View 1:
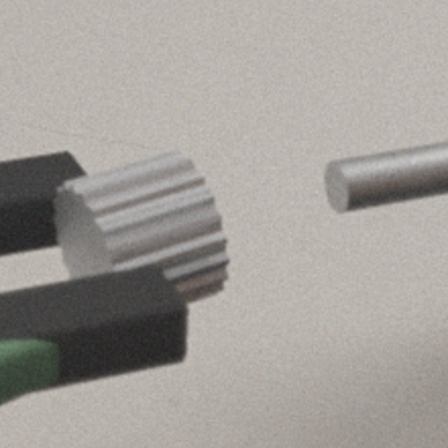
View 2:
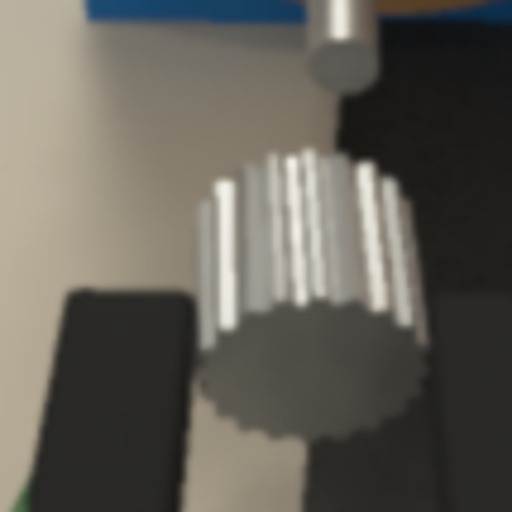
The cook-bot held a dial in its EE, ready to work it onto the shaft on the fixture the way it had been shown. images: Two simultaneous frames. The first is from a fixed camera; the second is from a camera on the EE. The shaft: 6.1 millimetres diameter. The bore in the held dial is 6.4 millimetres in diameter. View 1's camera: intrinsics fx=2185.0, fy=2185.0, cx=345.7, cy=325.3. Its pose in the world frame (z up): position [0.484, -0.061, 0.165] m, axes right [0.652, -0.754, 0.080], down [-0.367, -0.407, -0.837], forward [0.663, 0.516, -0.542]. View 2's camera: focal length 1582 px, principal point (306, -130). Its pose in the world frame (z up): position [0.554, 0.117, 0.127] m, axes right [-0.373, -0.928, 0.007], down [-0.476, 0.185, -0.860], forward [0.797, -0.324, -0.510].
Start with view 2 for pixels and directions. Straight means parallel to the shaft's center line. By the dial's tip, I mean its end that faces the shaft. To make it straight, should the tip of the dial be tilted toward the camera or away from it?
The tip should be tilted 6° away from the camera.
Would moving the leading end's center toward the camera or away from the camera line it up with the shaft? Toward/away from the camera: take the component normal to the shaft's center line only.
toward
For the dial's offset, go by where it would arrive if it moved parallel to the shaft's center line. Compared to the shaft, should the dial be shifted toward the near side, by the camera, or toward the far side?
Toward the near side, 3.4 mm.
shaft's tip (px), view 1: (335, 187)
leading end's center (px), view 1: (194, 222)
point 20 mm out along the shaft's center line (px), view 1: (172, 216)
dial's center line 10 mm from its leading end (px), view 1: (113, 248)
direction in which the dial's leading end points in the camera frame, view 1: [0.86, -0.30, 0.41]
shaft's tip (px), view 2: (343, 66)
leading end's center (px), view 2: (303, 227)
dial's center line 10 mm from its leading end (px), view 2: (310, 334)
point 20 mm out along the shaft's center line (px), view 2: (345, 232)
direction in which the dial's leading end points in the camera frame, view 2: [-0.06, -0.60, 0.80]
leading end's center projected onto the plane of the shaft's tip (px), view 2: (305, 97)
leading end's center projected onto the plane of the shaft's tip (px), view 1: (321, 200)
